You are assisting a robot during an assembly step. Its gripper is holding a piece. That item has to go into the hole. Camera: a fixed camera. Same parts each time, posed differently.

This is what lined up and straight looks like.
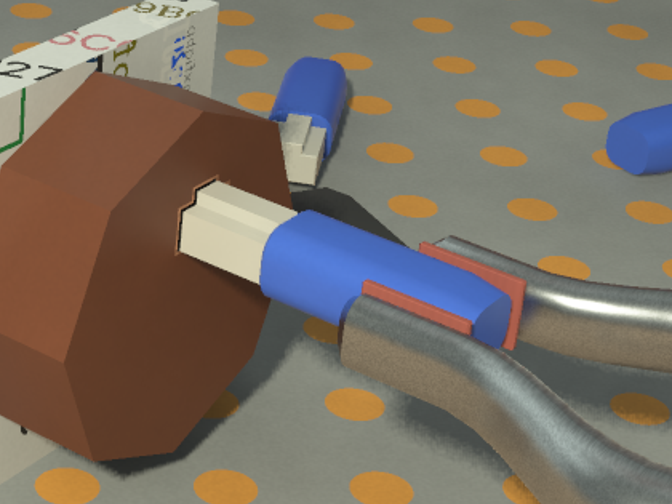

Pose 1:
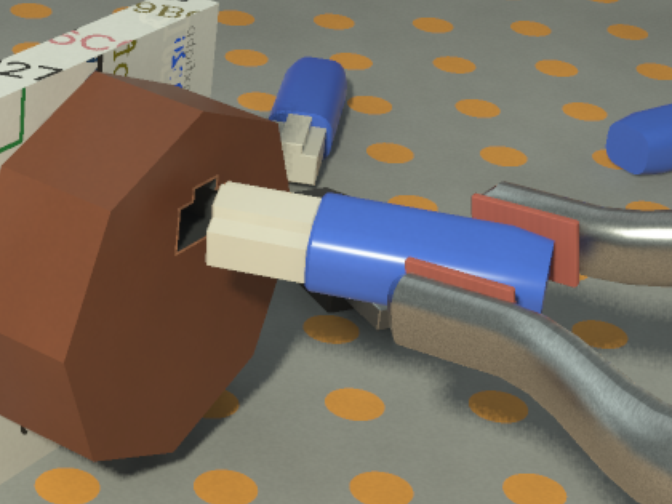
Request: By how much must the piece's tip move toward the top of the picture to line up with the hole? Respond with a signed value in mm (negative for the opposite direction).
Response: -0.1

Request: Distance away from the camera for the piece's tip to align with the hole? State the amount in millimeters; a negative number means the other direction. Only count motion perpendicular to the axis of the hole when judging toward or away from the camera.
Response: 4.0

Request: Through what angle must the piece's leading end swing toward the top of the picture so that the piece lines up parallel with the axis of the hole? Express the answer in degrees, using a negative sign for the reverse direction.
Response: 11

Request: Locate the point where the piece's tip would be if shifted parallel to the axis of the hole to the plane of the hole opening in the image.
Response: (190, 212)

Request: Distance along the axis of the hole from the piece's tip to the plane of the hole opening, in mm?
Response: 4.6 mm

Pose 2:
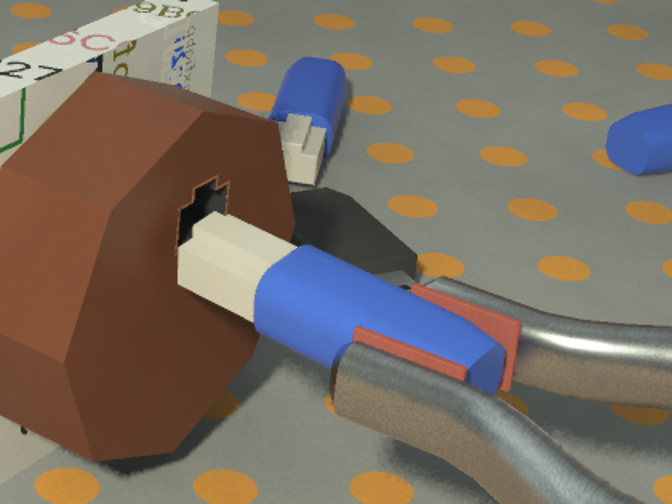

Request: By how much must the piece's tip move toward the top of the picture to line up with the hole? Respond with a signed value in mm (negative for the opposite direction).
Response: 4.2

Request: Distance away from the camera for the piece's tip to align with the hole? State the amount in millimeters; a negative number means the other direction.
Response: 2.6

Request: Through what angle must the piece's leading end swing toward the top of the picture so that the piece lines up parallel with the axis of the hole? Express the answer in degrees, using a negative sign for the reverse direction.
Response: -3

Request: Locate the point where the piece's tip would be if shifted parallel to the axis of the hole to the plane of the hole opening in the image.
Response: (184, 240)

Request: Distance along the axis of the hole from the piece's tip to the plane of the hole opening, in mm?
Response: 3.3 mm

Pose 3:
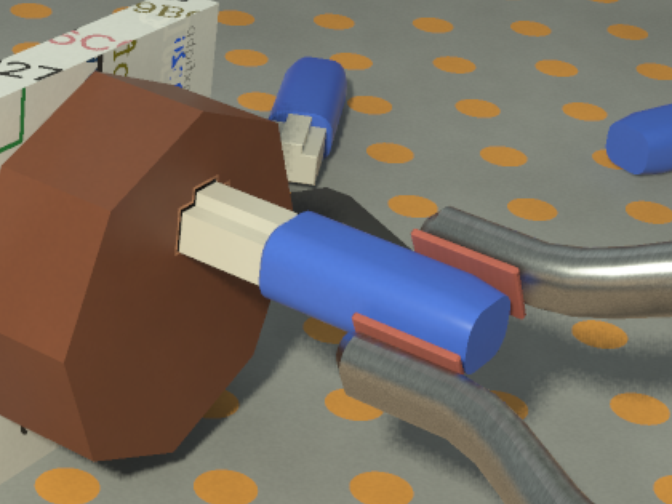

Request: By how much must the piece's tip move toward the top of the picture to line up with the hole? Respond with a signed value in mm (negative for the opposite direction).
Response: 0.2

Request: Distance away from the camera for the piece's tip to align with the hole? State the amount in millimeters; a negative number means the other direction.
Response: 0.1

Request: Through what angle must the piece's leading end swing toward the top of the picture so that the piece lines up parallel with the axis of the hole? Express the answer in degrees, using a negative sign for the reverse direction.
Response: 0

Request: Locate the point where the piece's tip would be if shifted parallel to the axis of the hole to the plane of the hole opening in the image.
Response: (201, 218)

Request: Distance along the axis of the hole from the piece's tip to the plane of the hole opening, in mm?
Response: 0.2 mm

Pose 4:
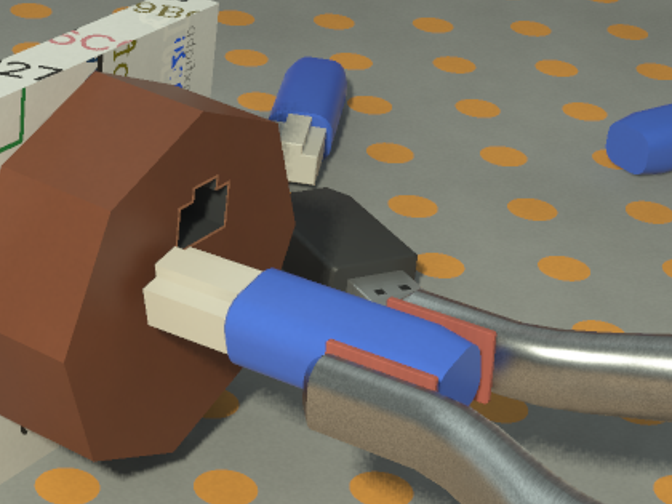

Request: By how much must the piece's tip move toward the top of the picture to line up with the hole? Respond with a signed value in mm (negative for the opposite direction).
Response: 11.2

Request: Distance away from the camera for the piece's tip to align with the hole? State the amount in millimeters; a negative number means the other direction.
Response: 5.6

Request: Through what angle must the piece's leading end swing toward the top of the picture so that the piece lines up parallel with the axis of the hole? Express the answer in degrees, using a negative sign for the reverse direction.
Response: 3

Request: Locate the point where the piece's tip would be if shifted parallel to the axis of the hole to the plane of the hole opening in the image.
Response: (156, 280)

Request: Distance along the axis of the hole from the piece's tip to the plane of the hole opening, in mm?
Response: 2.1 mm
